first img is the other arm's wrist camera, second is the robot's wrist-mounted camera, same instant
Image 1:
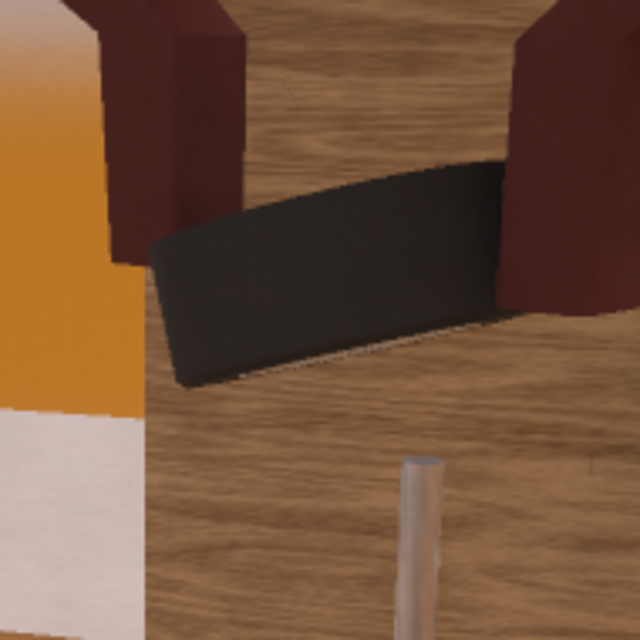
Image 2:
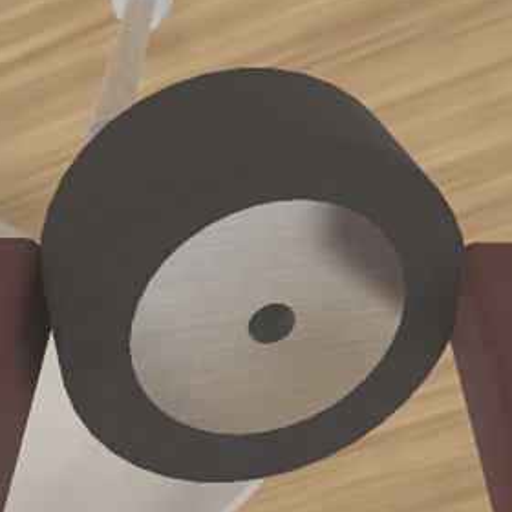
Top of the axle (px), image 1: (423, 460)
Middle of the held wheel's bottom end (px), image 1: (360, 350)
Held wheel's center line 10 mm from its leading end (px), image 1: (339, 247)
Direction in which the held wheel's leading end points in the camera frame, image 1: [0.21, 0.97, 0.16]
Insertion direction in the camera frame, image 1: [-0.01, 0.93, 0.36]
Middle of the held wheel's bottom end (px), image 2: (228, 236)
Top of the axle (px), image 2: (106, 136)
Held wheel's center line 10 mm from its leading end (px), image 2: (258, 297)
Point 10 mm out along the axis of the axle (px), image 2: (93, 188)
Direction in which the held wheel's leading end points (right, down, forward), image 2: [-0.27, -0.46, 0.85]
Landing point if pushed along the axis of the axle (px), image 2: (229, 193)
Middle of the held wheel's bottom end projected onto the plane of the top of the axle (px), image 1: (357, 431)

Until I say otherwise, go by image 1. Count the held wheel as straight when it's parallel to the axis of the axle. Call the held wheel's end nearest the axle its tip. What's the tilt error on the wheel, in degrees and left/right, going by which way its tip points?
14° right

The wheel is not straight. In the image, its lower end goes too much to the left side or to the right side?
right

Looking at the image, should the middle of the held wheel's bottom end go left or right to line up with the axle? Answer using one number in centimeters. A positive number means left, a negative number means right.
-0.6

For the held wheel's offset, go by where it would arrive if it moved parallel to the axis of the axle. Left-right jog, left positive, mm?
-6 mm

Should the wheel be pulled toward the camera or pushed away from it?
pulled

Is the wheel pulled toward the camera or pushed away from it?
pushed

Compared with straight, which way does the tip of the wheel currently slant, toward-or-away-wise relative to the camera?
Toward the camera

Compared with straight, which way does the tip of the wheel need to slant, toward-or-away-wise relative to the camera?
Away from the camera
